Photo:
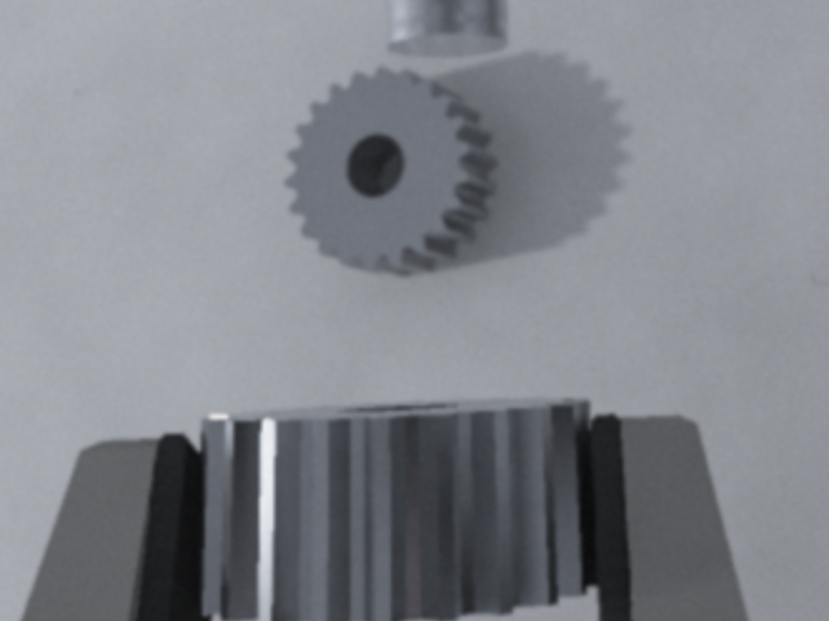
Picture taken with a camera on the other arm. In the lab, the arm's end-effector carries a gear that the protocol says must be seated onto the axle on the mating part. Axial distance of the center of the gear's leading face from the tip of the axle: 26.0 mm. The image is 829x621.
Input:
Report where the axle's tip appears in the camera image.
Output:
(448, 46)
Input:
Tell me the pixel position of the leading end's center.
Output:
(398, 408)
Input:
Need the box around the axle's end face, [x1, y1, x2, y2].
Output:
[386, 34, 508, 58]
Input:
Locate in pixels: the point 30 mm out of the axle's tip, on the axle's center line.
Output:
(456, 480)
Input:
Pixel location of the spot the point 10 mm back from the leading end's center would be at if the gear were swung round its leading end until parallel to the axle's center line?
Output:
(399, 540)
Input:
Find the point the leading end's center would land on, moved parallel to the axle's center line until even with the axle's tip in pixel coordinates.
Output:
(396, 94)
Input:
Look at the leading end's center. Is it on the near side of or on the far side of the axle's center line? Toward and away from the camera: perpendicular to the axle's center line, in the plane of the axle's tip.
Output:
Far side
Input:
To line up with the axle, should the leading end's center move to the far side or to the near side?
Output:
Near side
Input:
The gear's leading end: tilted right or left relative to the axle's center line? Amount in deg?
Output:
0 deg
